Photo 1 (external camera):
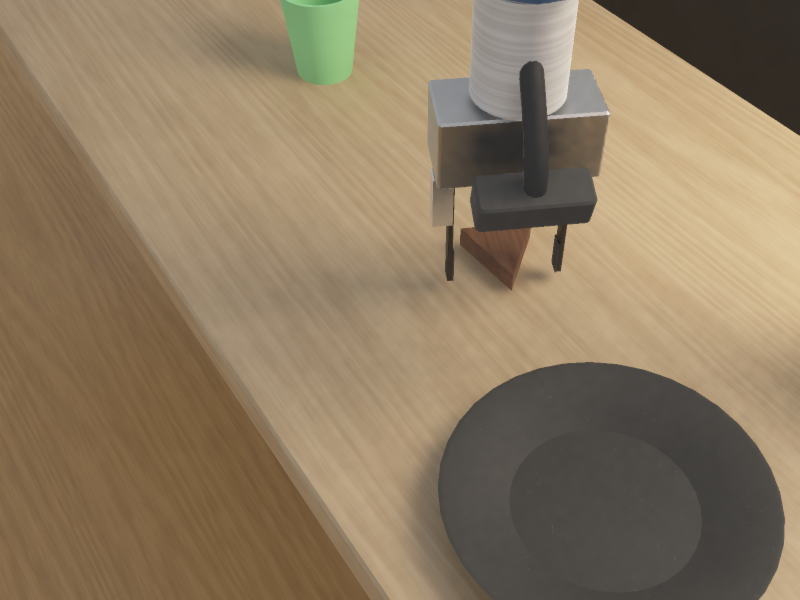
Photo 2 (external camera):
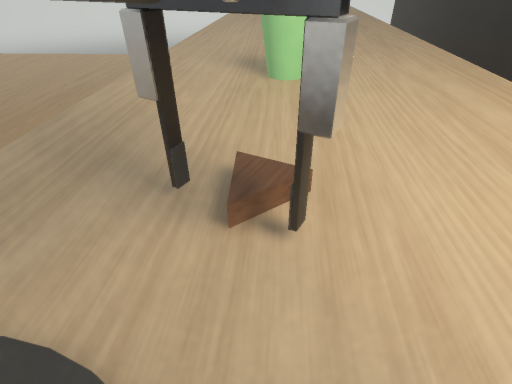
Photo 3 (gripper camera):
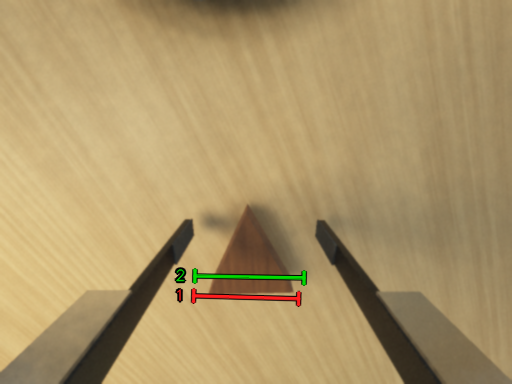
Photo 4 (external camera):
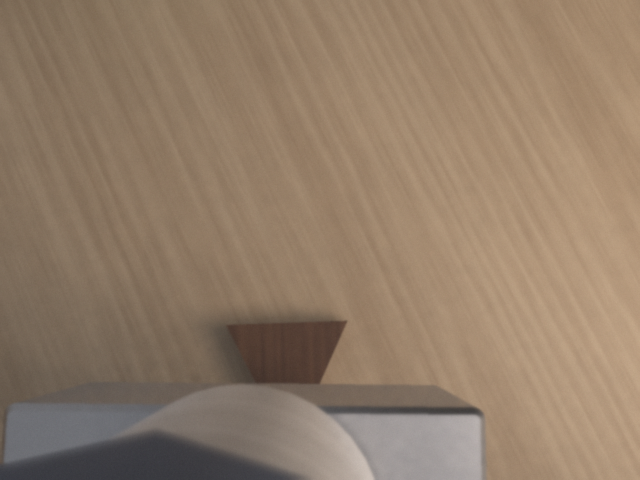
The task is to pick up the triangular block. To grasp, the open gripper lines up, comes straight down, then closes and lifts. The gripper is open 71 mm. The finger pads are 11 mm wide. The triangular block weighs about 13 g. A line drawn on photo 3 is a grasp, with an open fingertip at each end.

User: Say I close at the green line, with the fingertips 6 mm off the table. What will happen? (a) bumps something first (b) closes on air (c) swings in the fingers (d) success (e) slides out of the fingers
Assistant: d

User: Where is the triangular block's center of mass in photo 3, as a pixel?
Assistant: (249, 261)
